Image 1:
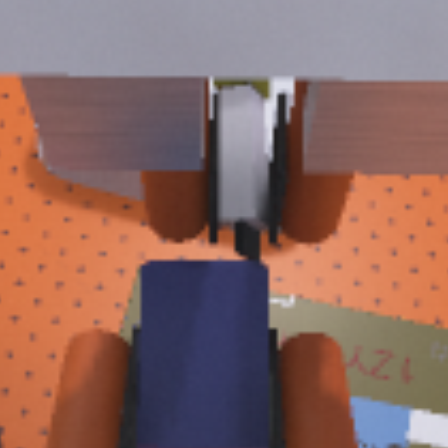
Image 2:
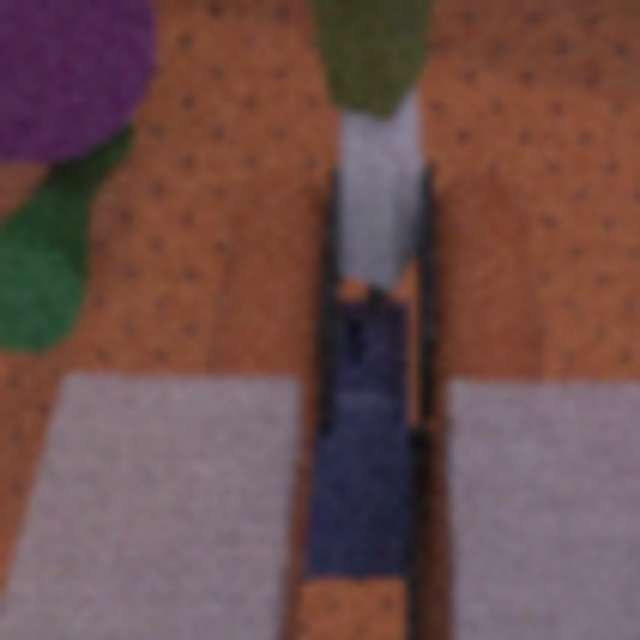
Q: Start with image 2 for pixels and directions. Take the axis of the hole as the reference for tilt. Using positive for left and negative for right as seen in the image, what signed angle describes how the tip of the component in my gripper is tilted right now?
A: -2°

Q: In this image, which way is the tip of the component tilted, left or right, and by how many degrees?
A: Right, 2 degrees

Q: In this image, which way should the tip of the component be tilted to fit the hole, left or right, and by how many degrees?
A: Left, 2 degrees

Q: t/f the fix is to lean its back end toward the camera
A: false

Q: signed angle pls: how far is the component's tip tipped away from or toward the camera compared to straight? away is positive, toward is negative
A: +5°

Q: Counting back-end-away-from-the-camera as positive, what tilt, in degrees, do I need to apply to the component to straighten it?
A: 5 degrees

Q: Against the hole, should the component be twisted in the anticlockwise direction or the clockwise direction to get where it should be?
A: anticlockwise

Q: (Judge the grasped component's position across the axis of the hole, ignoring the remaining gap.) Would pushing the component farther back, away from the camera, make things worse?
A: Yes

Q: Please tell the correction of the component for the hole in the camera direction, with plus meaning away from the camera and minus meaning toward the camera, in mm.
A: -4.1 mm

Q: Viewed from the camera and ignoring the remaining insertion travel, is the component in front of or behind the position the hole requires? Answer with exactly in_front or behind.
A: behind

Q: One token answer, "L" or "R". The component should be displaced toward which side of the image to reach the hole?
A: L
